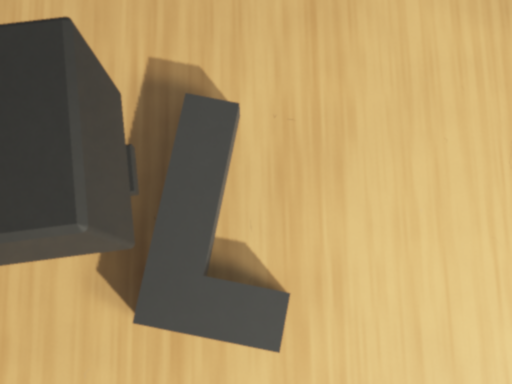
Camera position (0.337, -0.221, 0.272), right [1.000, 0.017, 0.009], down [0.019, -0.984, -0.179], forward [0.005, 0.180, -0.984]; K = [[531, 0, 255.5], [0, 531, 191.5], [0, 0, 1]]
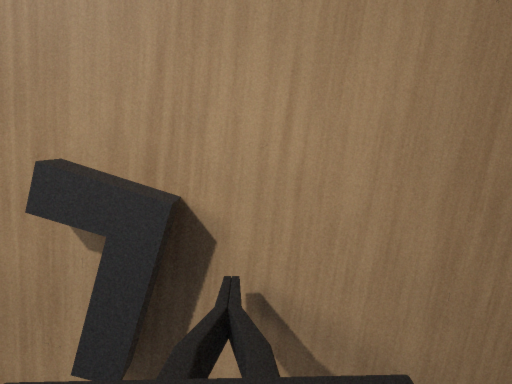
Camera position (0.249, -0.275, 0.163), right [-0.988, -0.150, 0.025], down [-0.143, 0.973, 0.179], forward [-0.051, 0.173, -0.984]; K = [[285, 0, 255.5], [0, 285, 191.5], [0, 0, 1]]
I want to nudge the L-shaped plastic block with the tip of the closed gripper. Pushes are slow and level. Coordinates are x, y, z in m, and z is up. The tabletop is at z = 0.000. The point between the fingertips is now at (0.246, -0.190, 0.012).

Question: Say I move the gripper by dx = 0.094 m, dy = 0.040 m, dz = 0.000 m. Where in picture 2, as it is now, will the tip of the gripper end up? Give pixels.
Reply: (63, 333)

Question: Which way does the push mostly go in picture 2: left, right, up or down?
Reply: left

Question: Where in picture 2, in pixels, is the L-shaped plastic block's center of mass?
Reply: (115, 262)

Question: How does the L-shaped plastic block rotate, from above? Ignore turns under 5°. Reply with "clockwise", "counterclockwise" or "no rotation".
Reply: clockwise
